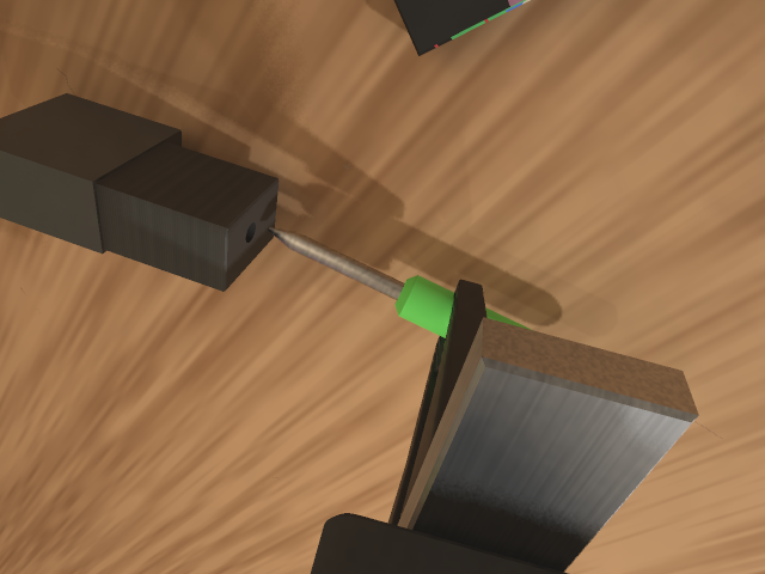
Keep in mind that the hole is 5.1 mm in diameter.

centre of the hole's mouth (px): (250, 232)
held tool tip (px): (267, 228)
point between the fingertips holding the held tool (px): (458, 313)
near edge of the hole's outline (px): (247, 231)
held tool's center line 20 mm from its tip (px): (341, 263)
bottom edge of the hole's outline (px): (247, 242)
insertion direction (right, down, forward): [-0.94, -0.32, 0.11]
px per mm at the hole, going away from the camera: 1.5
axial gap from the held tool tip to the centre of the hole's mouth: 2.8 mm
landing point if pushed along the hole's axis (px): (257, 224)
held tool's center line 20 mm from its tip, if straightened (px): (343, 253)
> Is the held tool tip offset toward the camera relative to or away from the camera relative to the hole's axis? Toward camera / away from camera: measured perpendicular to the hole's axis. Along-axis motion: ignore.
away
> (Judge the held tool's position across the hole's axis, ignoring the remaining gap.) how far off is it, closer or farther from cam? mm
farther, 2.5 mm
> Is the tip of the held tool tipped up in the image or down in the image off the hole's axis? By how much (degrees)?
up, 7°
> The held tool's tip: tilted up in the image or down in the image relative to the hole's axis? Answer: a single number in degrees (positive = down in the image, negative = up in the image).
-7
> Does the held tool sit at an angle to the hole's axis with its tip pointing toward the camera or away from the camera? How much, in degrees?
toward, 5°
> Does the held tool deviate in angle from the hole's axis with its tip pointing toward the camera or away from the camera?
toward
